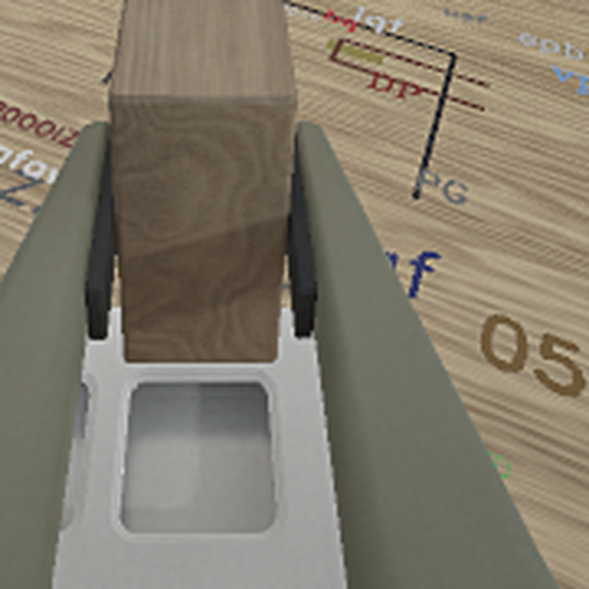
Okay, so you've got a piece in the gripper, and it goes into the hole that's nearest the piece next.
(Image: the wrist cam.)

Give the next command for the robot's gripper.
It's lined up and straight, so slide it straight in.

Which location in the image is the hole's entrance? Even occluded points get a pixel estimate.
(198, 447)

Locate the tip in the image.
(200, 298)

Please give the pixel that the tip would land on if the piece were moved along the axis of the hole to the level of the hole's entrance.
(200, 446)
